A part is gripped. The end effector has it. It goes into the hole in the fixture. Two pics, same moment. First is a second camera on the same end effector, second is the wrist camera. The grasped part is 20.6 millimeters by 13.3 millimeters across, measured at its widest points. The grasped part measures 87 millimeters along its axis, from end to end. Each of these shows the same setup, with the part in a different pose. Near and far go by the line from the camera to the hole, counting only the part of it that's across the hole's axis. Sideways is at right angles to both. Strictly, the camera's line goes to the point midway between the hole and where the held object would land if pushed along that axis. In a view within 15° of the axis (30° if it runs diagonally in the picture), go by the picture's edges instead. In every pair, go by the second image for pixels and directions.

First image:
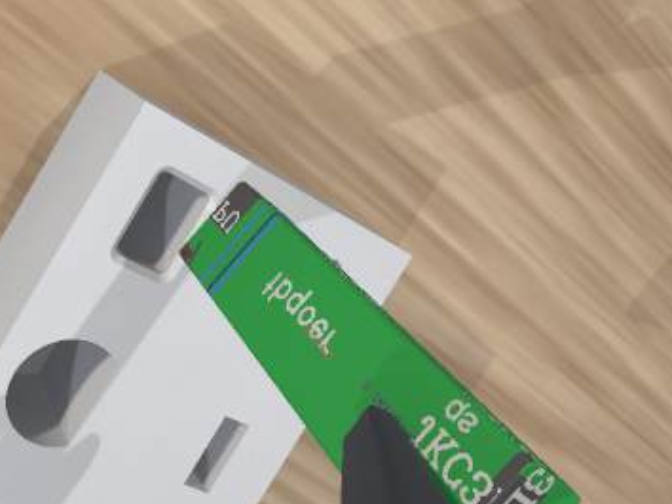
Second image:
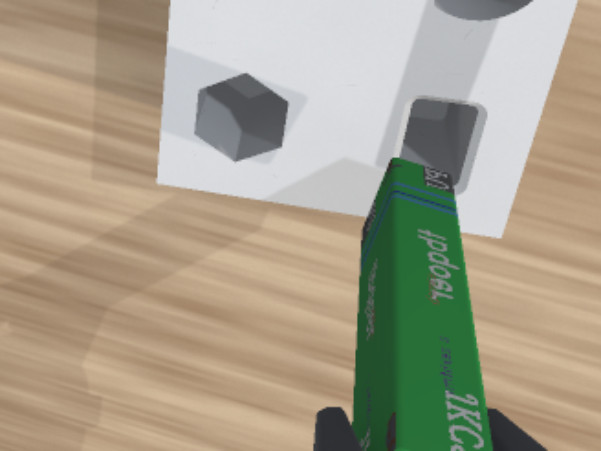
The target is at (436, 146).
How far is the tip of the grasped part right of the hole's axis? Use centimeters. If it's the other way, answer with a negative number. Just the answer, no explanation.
-0.8
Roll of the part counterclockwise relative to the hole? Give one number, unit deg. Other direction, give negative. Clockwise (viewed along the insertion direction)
-9
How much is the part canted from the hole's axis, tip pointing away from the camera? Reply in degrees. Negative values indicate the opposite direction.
6
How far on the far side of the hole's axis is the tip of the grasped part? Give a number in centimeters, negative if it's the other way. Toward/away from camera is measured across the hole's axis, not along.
0.5

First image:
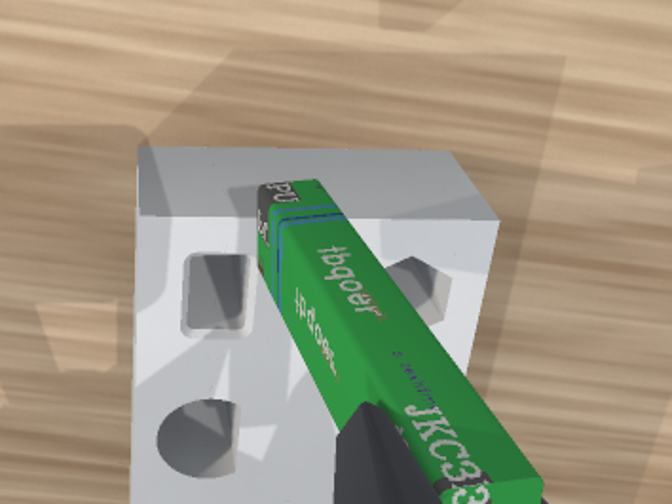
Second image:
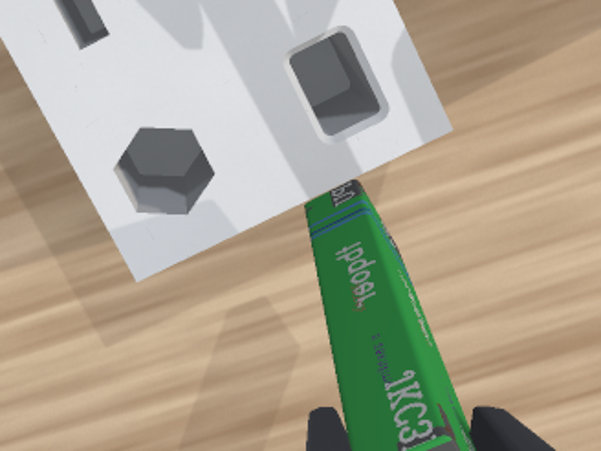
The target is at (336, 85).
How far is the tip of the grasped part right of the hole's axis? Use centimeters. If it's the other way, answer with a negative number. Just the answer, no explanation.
0.2
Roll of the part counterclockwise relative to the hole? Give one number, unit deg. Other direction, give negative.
4
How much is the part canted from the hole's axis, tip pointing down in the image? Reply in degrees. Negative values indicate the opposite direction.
-6
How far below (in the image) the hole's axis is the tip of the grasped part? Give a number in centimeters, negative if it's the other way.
3.0

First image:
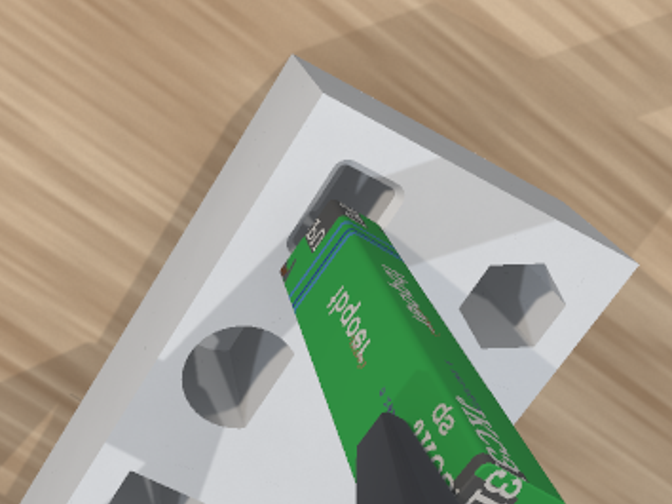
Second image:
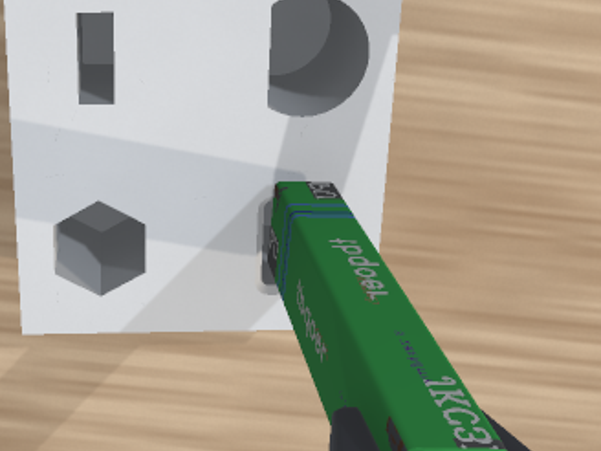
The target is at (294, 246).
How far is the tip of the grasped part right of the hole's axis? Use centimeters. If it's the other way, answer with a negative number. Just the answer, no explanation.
0.3
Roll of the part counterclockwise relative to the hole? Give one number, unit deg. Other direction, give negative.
-3
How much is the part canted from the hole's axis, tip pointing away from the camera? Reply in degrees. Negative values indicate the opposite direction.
-1
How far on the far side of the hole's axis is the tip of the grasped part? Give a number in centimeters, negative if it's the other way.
-0.6

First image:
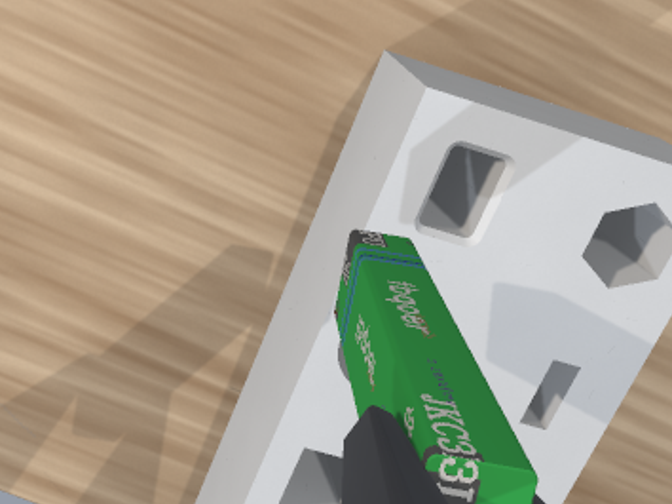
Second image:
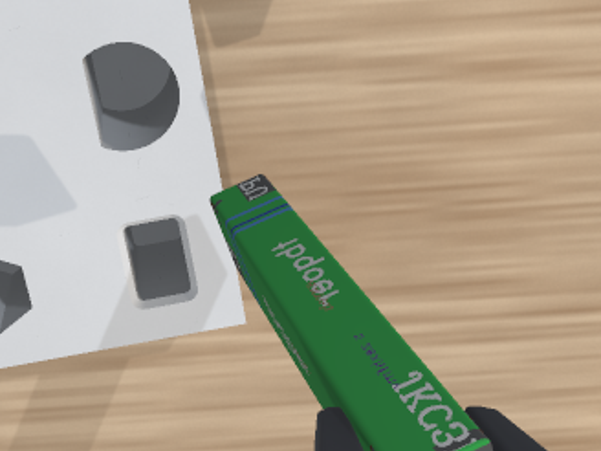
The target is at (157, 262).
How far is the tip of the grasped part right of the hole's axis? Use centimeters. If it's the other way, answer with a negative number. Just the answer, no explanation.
2.3
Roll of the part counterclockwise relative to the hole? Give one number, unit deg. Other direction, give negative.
11
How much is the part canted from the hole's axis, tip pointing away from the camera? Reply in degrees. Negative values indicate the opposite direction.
-4
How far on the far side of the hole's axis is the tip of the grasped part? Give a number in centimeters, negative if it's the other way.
-1.7

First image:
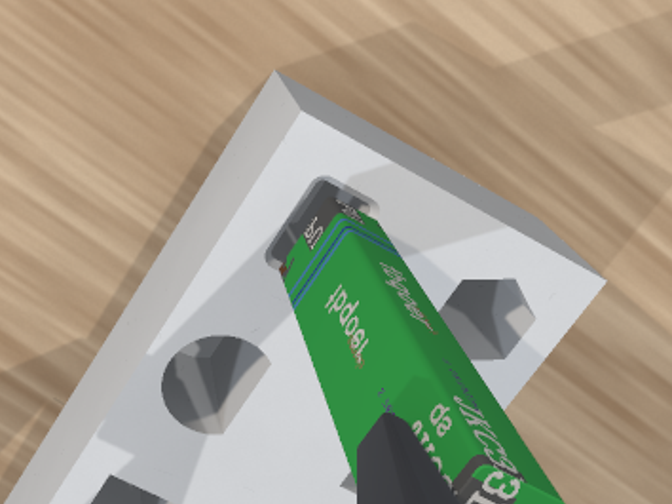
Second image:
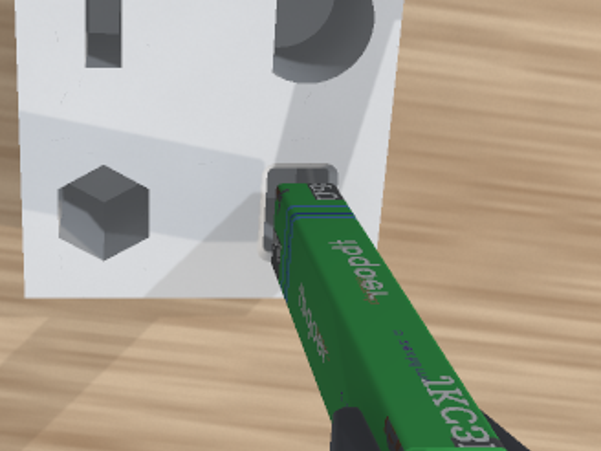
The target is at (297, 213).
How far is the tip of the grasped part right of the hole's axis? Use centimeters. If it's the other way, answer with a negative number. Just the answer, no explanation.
0.0
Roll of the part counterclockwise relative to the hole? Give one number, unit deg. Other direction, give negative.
0
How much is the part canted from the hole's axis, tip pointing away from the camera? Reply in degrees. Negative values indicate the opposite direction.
0
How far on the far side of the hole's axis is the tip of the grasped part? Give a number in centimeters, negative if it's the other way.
0.0

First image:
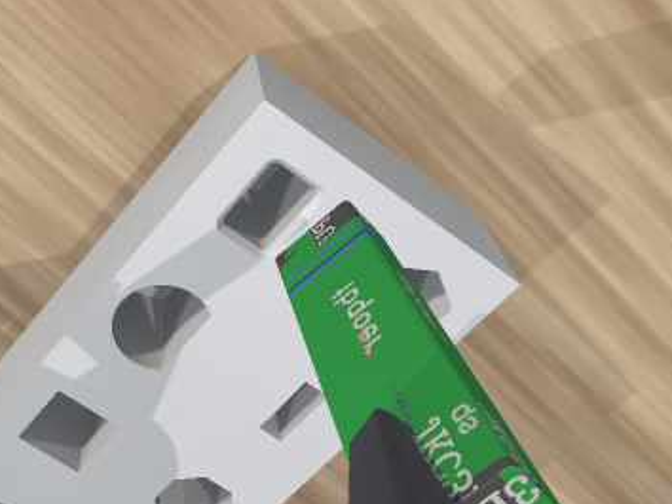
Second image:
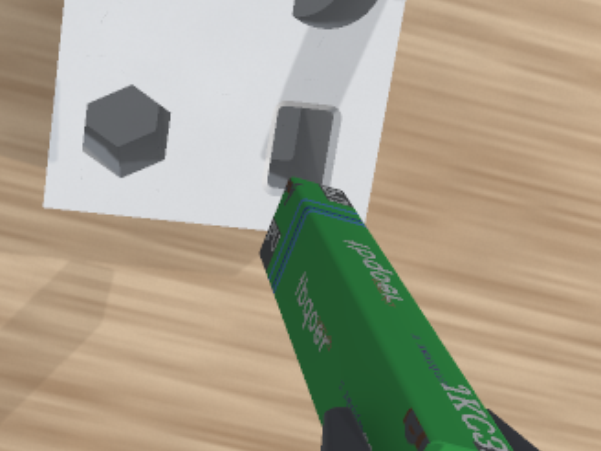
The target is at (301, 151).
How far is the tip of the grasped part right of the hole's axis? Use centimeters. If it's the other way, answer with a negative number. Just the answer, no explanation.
-0.6
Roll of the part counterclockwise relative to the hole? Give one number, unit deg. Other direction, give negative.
-10
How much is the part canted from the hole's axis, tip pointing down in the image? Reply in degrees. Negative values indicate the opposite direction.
-7
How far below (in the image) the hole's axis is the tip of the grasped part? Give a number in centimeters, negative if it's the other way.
1.0
